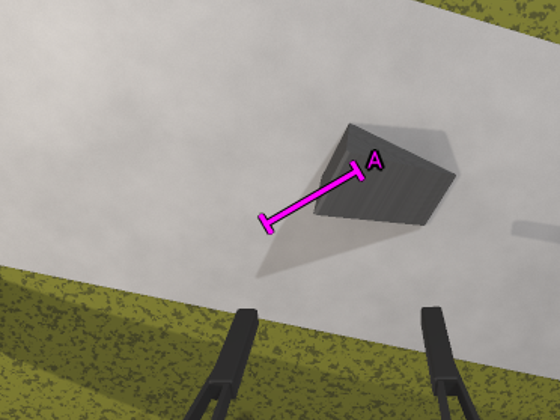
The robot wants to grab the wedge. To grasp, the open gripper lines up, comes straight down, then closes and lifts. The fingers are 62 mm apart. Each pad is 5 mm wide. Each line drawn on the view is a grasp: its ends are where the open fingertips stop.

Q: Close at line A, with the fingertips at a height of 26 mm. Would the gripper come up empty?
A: Yes
